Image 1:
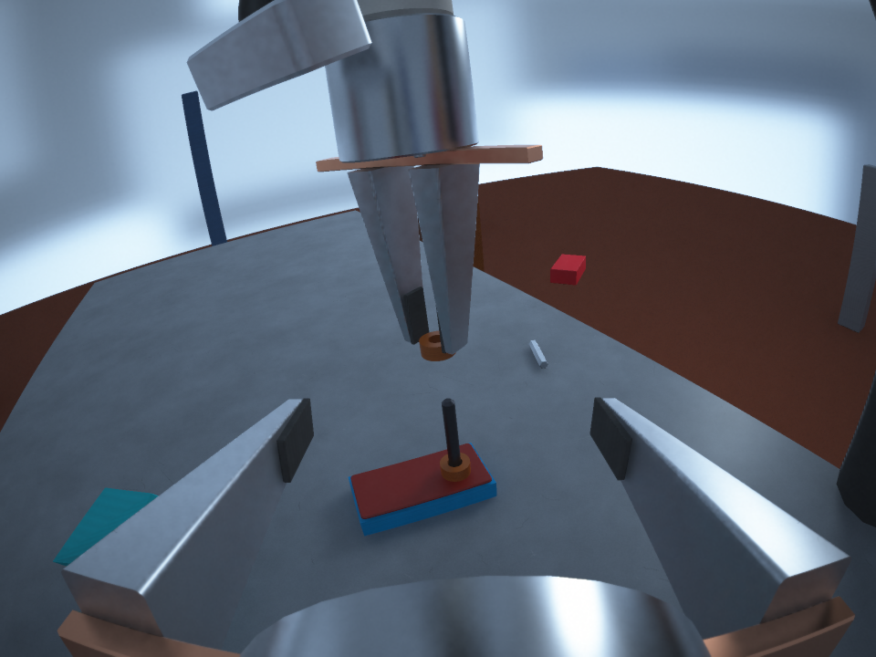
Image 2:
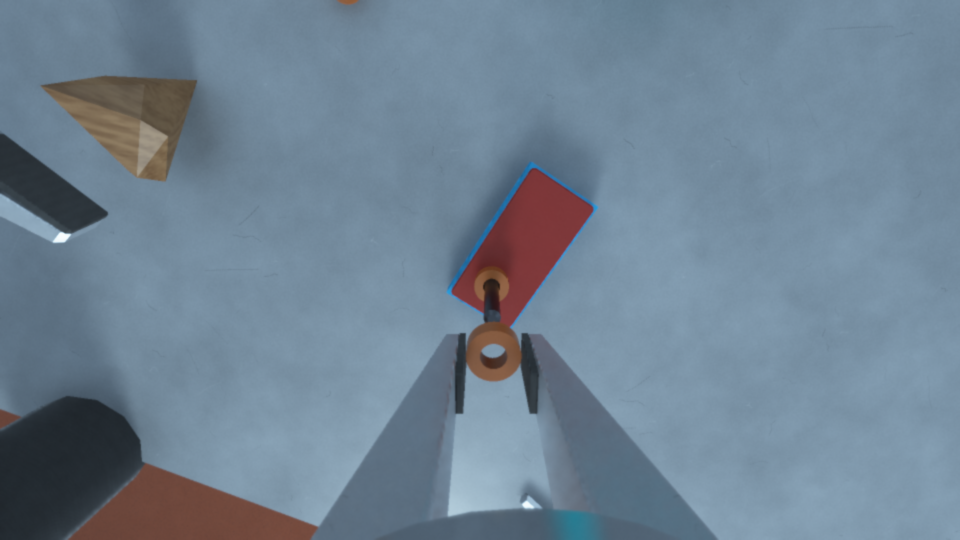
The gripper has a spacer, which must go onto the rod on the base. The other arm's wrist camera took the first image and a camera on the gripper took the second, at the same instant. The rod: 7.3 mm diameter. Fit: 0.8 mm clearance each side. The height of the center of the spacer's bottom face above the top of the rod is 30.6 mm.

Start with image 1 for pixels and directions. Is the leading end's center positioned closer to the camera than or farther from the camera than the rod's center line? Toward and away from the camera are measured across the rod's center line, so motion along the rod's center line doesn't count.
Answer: Closer
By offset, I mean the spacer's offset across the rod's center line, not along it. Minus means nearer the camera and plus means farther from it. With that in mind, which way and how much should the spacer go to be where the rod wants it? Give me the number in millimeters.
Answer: +2 mm
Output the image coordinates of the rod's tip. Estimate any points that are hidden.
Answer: (447, 400)
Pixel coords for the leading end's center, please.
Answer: (438, 352)
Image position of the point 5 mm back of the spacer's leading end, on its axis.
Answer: (437, 344)
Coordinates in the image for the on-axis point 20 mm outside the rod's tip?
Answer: (444, 368)
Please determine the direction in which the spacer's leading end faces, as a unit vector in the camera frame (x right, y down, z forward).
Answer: [0.12, 0.90, 0.43]
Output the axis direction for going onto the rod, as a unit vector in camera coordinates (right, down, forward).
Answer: [0.10, 0.89, 0.44]
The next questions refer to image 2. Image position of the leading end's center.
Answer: (492, 345)
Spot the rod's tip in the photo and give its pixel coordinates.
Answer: (492, 319)
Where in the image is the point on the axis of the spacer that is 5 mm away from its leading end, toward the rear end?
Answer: (493, 352)
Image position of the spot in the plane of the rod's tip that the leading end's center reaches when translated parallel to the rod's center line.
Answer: (492, 313)
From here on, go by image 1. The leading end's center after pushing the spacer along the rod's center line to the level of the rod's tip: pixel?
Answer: (444, 402)
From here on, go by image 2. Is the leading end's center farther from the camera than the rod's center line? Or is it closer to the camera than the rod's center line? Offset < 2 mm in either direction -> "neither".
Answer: Closer
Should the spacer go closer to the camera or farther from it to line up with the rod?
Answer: Farther
